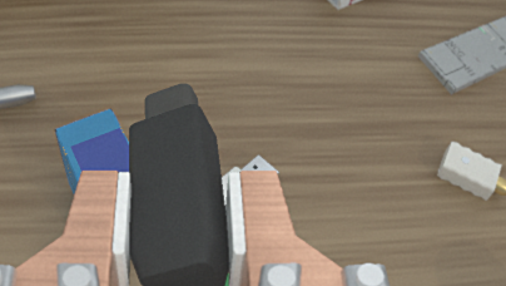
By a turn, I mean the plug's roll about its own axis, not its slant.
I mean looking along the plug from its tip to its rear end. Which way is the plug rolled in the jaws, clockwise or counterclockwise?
clockwise

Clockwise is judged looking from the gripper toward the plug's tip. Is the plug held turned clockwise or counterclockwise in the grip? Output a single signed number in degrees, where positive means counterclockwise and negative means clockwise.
22.6

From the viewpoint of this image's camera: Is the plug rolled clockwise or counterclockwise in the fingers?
counterclockwise
